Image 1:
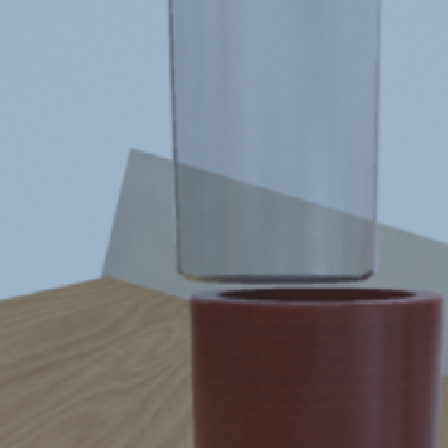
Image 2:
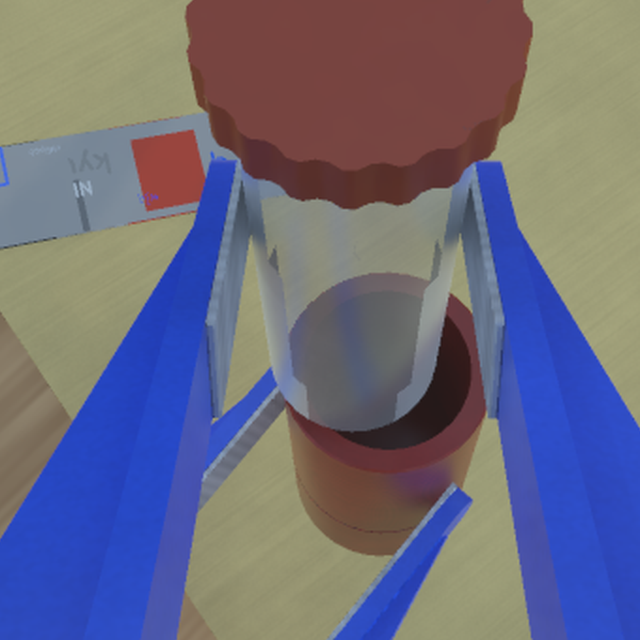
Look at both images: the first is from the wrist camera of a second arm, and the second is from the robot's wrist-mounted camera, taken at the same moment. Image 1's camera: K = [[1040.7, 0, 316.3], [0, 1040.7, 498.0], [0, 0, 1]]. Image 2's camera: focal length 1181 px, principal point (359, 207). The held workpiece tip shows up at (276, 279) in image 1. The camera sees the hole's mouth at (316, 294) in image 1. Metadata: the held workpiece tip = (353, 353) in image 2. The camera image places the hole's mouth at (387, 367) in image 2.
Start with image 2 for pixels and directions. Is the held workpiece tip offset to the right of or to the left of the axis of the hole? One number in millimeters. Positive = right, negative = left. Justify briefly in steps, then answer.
Tip at (353, 353), hole at (387, 367)
Gap along the axis ≈ 2.2 mm
Pushed straight in, it lands at (353, 358)
Its miss has a component of 35.0 px left
Scale that way ≈ 6.06 px/mm
Offset = 35.0 / 6.06 = 5.8 mm
=> -5.8
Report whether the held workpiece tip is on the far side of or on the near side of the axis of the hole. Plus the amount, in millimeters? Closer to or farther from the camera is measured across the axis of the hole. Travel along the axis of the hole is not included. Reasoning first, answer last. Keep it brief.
Image 2: tip at (353, 353), hole at (387, 367)
Image 1: tip at (276, 279), hole at (316, 294)
Let g be the gap along the axis, d the offset away from image 2's camera, and s the offset to the right in image 2
s ≈ -5.8 mm
In image 2 it looks 1.9 mm out along the axis: 0.35 g + 0.94 d + 0.04 s = 1.9
In image 1 it looks 2.0 mm out along the axis: 1.0 g + 0.06 d + 0.04 s = 2.0
Solving: g = 2.1 mm, d = 1.5 mm
=> Far side, 1.5 mm
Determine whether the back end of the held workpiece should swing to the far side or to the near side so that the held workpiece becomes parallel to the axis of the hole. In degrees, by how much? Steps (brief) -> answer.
If it were straight, the held workpiece would be seen about 21° from end-on
It's seen about 21° from end-on
Its back end leans 21 - 21 = 0°
=> 0 degrees
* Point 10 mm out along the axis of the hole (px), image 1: (316, 219)
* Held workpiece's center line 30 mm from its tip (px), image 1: (275, 39)
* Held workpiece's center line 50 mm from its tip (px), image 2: (355, 209)
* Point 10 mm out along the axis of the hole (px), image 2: (389, 345)
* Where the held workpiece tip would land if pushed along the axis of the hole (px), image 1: (276, 295)
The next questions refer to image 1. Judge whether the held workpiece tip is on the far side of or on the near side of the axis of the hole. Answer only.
Near side
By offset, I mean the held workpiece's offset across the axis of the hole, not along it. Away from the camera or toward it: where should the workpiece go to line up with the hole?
Away from it
